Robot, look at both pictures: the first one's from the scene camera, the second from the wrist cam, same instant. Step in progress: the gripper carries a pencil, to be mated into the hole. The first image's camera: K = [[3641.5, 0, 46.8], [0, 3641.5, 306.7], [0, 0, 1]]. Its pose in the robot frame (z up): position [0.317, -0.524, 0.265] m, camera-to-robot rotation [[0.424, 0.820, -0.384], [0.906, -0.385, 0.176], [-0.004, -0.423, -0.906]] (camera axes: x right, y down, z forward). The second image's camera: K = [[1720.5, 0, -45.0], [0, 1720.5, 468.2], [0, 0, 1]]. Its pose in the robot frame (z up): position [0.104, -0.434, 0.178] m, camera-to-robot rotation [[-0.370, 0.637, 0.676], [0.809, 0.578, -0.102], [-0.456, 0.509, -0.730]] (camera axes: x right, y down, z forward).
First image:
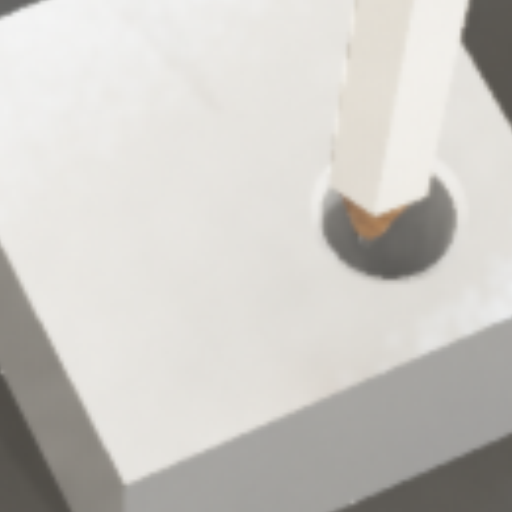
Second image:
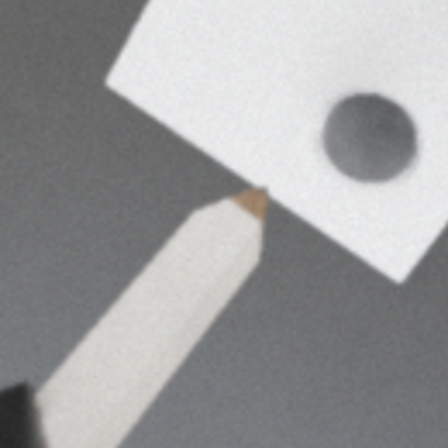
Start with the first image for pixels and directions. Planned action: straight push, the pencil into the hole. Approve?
Not yet. Move the pencil 2 mm to the right and 9 mm away from the viewer. Then slide it straight in.
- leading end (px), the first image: (365, 241)
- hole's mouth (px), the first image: (389, 212)
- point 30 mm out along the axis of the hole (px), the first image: (420, 43)
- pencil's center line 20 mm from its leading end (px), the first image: (386, 128)
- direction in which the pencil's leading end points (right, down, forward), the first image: [0.00, 0.43, 0.91]
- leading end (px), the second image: (265, 188)
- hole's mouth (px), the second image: (366, 142)
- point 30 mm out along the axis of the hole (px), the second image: (288, 244)
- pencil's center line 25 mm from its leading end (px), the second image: (192, 278)
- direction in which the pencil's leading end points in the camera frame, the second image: [0.45, -0.51, 0.73]
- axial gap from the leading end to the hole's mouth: 12 mm
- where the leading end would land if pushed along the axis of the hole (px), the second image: (295, 151)
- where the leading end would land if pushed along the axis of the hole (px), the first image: (355, 301)
